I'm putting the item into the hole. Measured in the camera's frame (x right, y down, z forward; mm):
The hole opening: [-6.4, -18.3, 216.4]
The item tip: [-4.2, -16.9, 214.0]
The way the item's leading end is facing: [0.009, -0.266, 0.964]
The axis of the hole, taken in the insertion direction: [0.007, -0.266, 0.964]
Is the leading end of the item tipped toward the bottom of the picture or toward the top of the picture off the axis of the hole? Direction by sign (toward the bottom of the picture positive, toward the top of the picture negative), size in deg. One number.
0
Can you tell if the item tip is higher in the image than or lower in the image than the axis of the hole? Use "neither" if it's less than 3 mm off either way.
neither
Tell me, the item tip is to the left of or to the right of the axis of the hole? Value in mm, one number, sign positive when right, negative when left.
2.2
